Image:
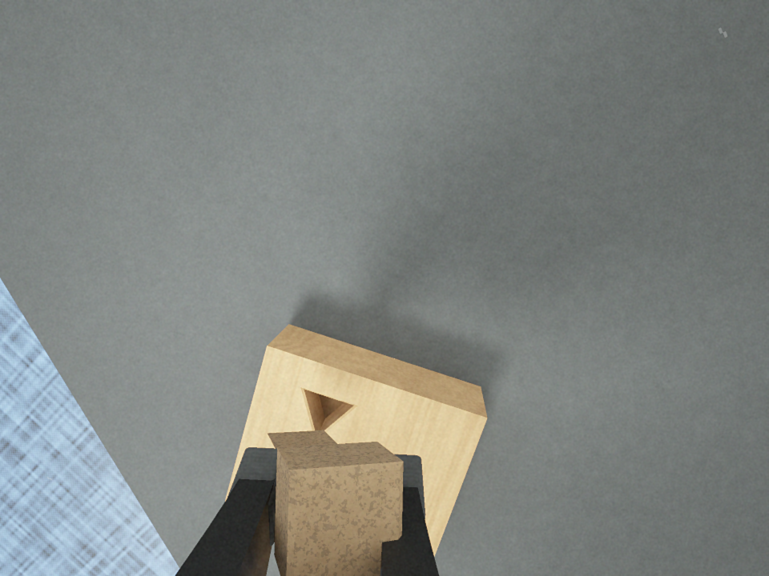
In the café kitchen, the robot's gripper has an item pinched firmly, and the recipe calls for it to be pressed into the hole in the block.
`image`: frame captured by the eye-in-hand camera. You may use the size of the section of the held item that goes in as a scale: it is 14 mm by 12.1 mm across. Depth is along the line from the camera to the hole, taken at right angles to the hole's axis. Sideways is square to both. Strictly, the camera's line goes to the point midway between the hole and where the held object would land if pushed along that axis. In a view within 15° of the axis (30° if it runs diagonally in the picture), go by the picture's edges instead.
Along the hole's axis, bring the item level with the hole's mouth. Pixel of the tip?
(313, 411)
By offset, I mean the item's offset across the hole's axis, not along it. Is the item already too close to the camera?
No
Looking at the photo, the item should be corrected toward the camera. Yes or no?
Yes
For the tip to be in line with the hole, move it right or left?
right
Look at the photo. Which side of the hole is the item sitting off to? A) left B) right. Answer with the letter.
A
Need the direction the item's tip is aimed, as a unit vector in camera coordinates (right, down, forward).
[-0.32, 0.03, 0.95]
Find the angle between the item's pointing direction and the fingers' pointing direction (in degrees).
32
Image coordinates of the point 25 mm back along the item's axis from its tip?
(315, 478)
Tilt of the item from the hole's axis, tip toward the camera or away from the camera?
away
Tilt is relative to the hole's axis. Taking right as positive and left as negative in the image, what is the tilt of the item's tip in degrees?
-16°
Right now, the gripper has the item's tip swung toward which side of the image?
Left
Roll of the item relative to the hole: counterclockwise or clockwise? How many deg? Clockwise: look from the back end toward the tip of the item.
14° counterclockwise
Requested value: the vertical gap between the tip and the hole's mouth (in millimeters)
20.7
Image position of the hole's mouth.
(324, 411)
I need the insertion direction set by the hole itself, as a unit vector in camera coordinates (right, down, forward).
[0.10, -0.20, 0.98]
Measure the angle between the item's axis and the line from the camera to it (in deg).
17
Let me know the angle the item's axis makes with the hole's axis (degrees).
28
